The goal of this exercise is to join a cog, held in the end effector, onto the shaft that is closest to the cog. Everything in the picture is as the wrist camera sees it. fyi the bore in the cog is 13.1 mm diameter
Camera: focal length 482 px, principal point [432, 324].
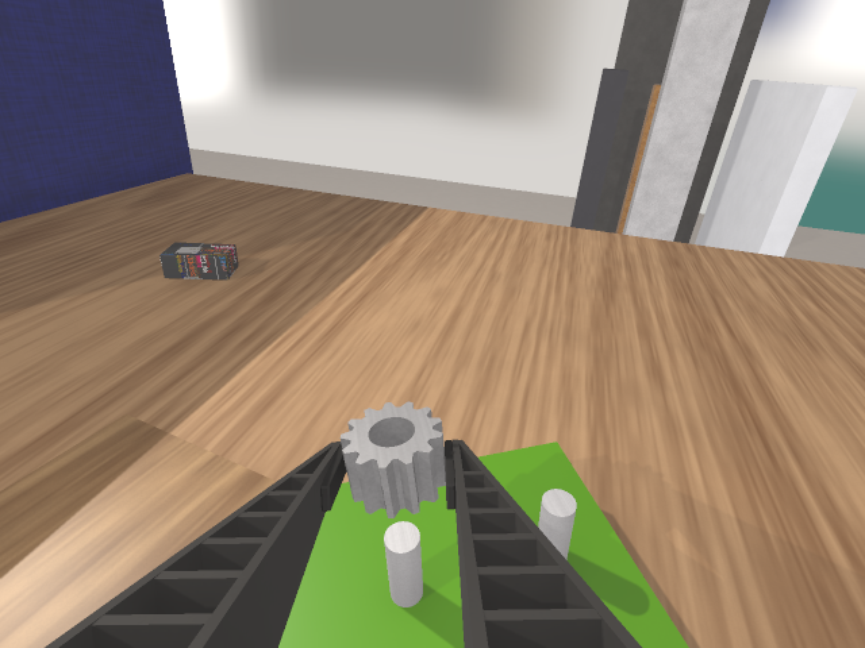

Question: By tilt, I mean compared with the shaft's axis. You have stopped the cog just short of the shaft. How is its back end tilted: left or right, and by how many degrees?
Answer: Left, 3°
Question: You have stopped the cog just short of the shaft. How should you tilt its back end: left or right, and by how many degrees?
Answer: Right, 3°
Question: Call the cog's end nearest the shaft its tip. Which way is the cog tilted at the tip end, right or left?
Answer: Right
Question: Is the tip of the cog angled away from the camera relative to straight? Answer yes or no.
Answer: no
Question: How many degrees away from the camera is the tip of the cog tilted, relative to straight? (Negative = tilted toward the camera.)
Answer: -5°
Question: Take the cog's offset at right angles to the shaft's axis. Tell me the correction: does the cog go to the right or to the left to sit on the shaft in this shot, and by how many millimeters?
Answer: To the left, 0.7 millimeters
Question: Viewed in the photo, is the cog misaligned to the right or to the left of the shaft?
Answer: Right
